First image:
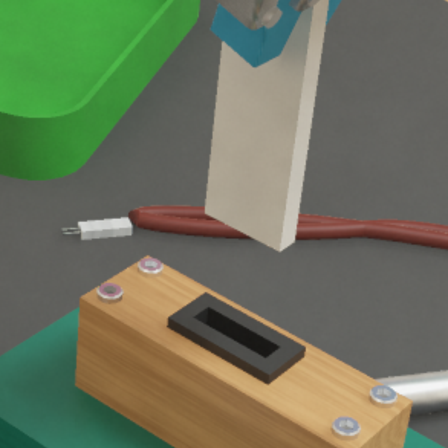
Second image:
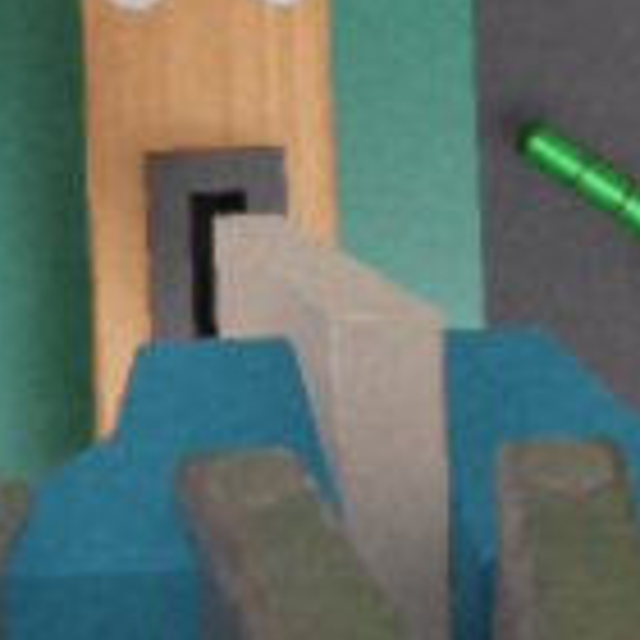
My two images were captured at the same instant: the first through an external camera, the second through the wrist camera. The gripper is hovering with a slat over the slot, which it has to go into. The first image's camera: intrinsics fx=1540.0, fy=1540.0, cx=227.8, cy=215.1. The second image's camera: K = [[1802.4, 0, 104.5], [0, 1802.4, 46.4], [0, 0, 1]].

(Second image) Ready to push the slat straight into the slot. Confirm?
Yes. It's lined up and straight, so push it straight in.
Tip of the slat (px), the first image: (249, 227)
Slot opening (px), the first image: (236, 331)
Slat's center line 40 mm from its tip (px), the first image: (266, 83)
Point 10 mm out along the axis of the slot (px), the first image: (240, 300)
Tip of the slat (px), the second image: (250, 339)
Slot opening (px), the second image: (221, 297)
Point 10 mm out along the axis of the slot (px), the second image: (229, 309)
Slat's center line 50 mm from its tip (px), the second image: (333, 450)
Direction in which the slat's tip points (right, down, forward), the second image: [-0.03, 0.02, 1.00]
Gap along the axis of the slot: 32.1 mm
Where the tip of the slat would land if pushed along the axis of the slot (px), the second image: (219, 297)
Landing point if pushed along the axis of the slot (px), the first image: (235, 332)

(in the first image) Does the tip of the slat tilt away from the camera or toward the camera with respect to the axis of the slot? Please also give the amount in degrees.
0 deg
